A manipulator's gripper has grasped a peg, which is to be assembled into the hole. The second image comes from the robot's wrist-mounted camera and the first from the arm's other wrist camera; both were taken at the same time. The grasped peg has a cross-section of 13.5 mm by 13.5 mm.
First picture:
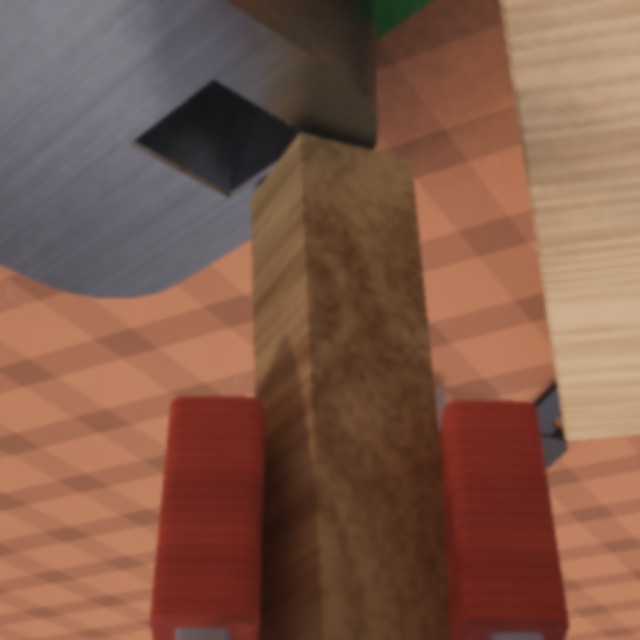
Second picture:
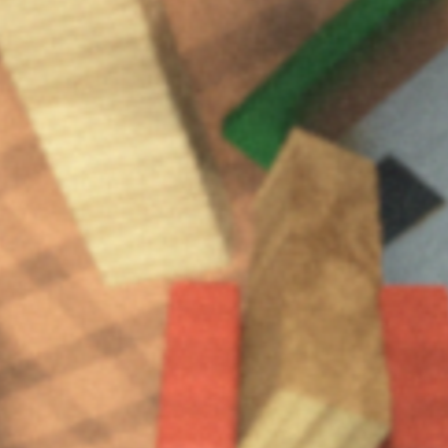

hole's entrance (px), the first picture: x=222, y=142
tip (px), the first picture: x=329, y=179
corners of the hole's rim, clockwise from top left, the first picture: x=133, y=144, x=214, y=82, x=312, y=141, x=230, y=195
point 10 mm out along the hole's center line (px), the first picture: x=218, y=218
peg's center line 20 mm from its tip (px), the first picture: x=338, y=339
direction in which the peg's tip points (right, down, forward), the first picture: [-0.03, -0.87, 0.49]
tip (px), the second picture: x=315, y=178
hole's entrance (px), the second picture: x=387, y=204
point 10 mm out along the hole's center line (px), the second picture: x=393, y=245
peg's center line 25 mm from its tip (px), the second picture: x=312, y=282
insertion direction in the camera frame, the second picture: [0.01, -0.61, 0.79]
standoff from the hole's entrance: 0.7 mm
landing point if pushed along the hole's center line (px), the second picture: x=314, y=176
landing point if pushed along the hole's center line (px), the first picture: x=329, y=174
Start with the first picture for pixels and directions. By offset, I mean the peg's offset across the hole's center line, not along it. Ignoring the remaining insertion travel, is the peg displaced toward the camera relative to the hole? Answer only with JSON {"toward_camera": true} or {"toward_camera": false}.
{"toward_camera": false}
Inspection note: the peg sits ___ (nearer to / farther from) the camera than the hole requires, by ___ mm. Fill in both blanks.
Farther from, 5.2 mm
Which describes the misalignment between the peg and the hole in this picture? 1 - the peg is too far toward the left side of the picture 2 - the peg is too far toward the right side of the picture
2
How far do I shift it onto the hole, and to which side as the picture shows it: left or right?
11.9 mm to the left
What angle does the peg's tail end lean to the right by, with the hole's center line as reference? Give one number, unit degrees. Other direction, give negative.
3
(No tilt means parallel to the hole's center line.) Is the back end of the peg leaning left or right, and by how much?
Right, 3°
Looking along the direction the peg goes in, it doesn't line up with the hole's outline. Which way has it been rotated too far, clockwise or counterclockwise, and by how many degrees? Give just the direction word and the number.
counterclockwise 18
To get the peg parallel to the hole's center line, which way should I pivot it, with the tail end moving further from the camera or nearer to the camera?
nearer
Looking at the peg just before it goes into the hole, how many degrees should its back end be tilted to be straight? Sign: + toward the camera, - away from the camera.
+3°
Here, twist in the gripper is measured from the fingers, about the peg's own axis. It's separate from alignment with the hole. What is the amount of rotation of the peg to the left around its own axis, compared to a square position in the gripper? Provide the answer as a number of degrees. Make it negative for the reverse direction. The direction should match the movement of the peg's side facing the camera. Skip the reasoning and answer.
-24
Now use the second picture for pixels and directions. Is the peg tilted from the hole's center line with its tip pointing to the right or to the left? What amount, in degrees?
right, 2°
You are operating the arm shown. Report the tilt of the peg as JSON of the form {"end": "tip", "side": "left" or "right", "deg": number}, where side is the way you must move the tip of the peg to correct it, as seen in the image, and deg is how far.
{"end": "tip", "side": "left", "deg": 2}
